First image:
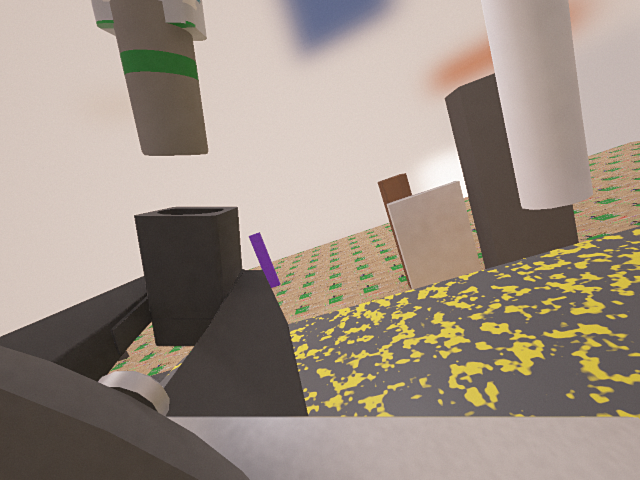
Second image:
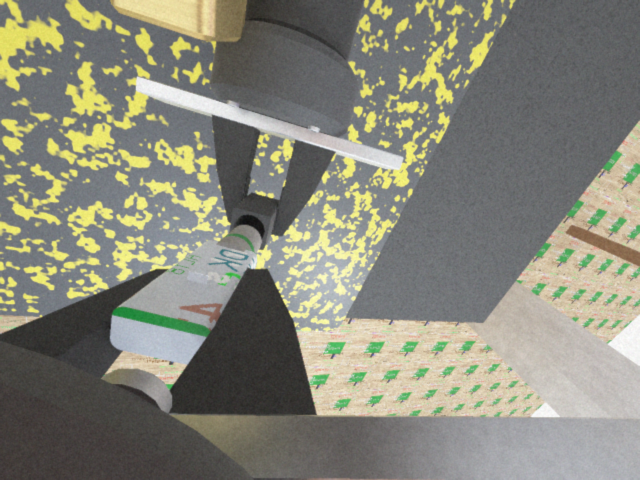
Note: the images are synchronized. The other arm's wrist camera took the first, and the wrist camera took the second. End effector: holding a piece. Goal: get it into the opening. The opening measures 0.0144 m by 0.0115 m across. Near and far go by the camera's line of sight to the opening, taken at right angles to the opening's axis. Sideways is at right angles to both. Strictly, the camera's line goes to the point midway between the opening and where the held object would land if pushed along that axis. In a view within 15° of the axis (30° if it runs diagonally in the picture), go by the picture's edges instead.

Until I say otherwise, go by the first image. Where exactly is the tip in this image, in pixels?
(177, 154)

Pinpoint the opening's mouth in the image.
(192, 210)

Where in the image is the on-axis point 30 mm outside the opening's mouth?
(175, 66)

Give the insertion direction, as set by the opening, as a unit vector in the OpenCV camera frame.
[0.00, 0.97, 0.24]

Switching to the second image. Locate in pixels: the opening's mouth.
(249, 229)

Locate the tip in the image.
(245, 240)

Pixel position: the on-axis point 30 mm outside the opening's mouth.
(227, 259)

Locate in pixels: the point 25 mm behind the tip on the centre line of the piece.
(227, 261)

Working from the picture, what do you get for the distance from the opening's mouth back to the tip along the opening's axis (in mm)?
12.6

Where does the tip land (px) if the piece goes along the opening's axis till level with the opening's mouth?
(252, 229)

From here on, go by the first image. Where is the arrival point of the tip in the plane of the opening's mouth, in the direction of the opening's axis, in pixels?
(184, 210)

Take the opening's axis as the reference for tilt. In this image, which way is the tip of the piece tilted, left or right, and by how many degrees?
Right, 3 degrees

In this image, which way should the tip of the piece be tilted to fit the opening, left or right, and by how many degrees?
Left, 3 degrees

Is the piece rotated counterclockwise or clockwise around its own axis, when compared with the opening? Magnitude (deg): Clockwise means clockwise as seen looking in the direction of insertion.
1 degree clockwise

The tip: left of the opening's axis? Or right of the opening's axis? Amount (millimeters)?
1.7 mm left

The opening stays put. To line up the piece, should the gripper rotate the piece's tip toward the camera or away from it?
Rotate the tip 6° toward the camera.

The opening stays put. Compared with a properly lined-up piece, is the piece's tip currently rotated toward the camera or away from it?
The tip is rotated 6° away from the camera.
